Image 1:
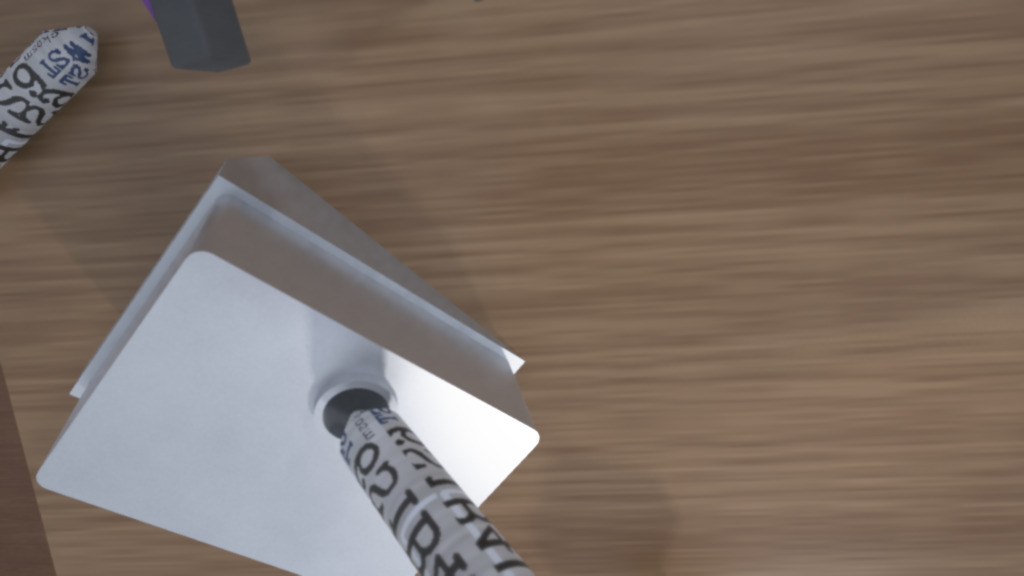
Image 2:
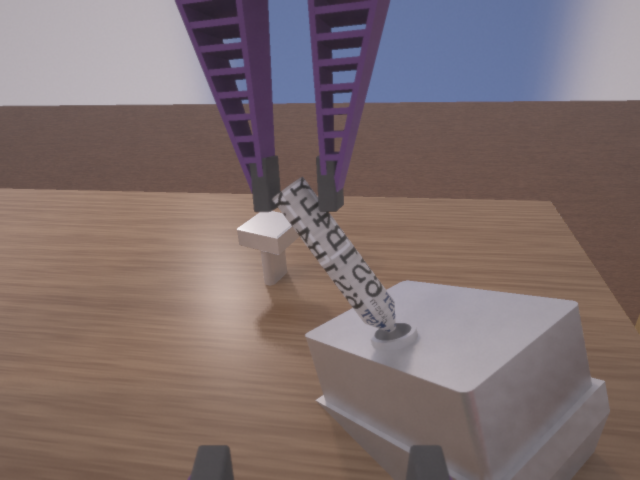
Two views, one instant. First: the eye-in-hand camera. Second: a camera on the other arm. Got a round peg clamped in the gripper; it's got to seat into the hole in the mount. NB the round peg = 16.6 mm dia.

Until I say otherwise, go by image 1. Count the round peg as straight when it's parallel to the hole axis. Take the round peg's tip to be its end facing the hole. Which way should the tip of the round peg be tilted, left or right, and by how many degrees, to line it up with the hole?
Right, 21 degrees
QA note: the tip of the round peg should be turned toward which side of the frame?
Right
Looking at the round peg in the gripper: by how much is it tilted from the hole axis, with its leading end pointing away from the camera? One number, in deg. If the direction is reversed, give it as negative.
3
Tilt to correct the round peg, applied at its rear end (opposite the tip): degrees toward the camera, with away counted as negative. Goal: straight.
-3°
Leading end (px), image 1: (356, 417)
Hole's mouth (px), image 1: (356, 415)
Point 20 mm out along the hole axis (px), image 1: (358, 469)
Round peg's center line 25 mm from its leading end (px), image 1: (400, 474)
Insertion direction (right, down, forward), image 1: [-0.22, -0.45, 0.86]
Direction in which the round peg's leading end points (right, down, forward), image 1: [-0.56, -0.37, 0.74]
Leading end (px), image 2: (392, 329)
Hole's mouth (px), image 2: (392, 331)
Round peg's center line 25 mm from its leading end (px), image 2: (359, 285)
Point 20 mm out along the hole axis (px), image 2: (381, 290)
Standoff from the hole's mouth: 0.9 mm
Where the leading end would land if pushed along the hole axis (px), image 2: (392, 331)
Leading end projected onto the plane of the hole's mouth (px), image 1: (356, 415)
